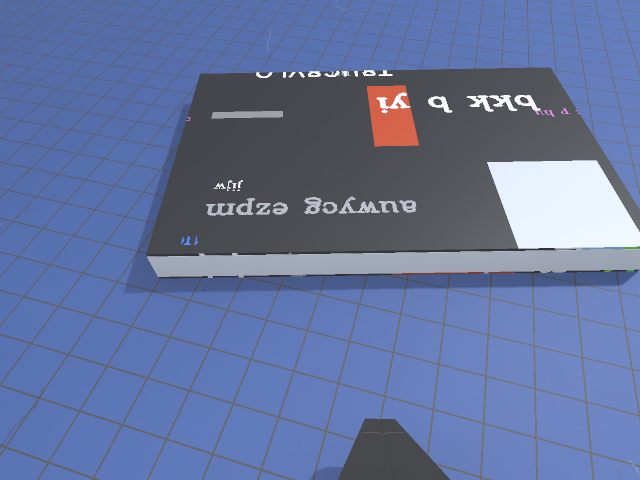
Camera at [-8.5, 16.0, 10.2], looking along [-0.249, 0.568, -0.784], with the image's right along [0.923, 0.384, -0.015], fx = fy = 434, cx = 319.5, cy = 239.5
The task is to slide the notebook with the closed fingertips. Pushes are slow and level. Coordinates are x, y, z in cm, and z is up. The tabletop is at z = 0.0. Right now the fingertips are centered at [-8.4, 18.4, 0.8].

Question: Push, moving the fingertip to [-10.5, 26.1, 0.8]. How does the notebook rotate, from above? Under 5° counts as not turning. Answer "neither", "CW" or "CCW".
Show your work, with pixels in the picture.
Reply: The push goes from [377, 446] to [386, 175].
In the picture, it goes mostly up.
The center of mass is at [384, 156]. Projected to the push's height, it's at [385, 152].
The push's line passes through the center of mass.
Pushing up, through the center of mass, slides it with almost no turn.
Answer: neither

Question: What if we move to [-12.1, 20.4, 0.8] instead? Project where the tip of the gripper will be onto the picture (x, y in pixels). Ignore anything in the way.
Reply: [258, 304]

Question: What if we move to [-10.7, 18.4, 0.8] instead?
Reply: [273, 401]
